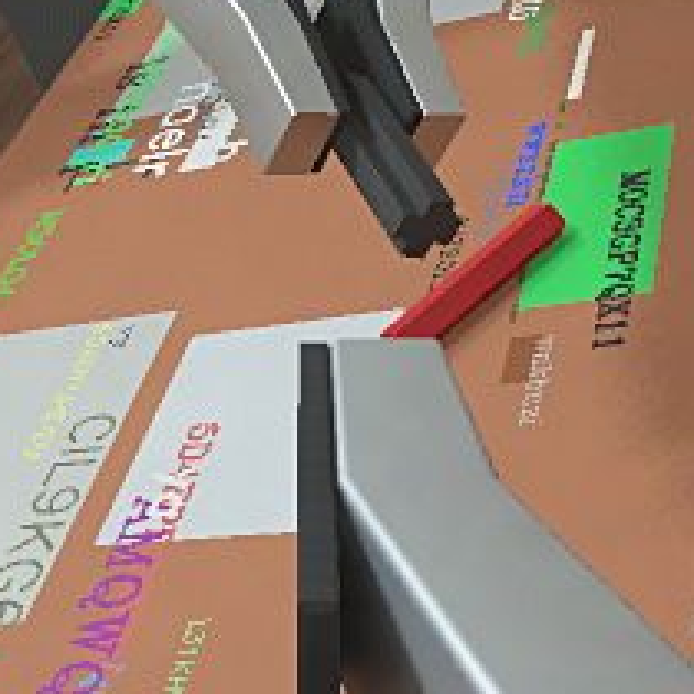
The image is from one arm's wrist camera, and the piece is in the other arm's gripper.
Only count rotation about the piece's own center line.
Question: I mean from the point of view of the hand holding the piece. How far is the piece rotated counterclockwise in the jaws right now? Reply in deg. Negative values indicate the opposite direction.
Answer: 9
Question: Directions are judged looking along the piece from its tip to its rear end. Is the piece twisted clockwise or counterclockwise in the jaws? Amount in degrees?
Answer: clockwise, 9 deg
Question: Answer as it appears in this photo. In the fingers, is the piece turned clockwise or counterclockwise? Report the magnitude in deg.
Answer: clockwise, 9 deg
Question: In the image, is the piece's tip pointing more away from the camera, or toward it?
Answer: toward
